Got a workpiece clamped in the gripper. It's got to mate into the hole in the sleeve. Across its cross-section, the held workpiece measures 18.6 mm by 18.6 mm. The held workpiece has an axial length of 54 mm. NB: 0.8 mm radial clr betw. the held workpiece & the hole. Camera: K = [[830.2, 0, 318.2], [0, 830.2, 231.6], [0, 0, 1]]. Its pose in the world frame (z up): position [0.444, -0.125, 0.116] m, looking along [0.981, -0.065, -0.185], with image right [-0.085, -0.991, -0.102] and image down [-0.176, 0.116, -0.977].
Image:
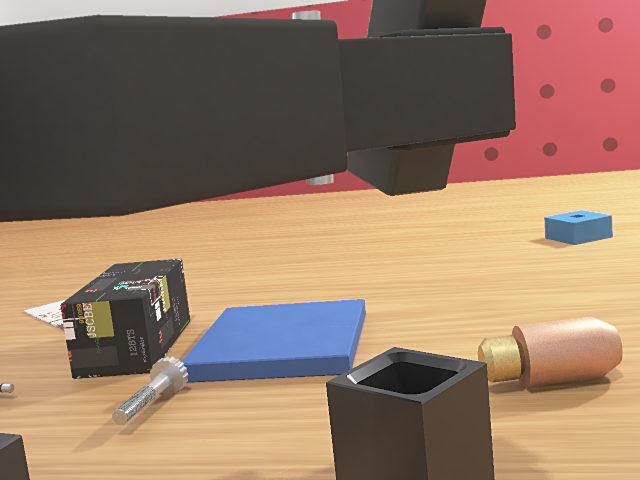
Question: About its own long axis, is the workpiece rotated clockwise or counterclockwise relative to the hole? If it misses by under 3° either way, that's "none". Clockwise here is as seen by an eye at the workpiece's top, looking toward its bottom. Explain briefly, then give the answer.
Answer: Across its bottom, its midline runs from (367, 182) to (421, 177)
Matched to the hole, that would run from (373, 186) to (415, 174)
So it's rolled about 14° clockwise
=> Clockwise
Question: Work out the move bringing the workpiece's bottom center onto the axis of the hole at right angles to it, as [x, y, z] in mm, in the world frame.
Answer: [-1.5, 1.5, 0.0]
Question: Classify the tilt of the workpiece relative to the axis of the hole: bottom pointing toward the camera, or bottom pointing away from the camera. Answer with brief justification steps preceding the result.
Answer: If it were straight, the workpiece would be seen about 82° from end-on
It's seen about 71° from end-on
Its top leans 82 - 71 = 11° toward the camera, so its bottom points away from the camera
=> Away
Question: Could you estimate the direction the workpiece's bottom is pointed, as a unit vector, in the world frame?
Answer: [0.24, 0.22, -0.95]
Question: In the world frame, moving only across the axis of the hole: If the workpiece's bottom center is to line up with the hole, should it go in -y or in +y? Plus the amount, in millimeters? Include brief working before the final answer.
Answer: Move right ≈ -1.2 mm, along [-0.16, -0.99, 0.00]
Move away from the camera ≈ -1.7 mm, along [0.99, -0.16, 0.00]
y: -1.2 × -0.99 + -1.7 × -0.16 = 1.5 mm
=> +y, 1.5 mm
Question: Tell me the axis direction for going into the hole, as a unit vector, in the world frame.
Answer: [0.00, 0.00, -1.00]
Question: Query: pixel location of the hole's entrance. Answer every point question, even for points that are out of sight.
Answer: (406, 371)
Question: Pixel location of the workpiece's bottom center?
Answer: (394, 180)
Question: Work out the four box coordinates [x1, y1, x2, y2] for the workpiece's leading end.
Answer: [346, 165, 444, 196]
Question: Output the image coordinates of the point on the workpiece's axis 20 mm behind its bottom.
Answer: (410, 99)
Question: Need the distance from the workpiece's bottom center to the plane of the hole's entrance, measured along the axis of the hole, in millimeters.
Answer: 47.9 mm
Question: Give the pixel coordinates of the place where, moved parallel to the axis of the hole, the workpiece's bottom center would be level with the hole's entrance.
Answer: (411, 368)
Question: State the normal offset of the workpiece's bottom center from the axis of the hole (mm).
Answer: 2.1 mm
